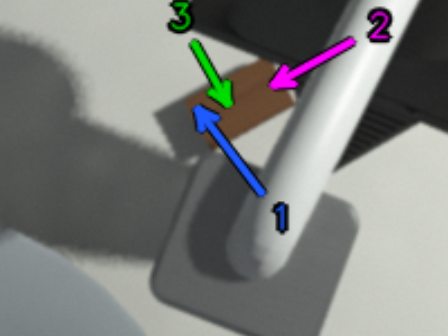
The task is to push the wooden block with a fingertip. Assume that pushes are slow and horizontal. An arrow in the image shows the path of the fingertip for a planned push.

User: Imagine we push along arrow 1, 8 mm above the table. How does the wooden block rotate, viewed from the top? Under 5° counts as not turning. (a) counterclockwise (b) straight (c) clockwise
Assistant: c
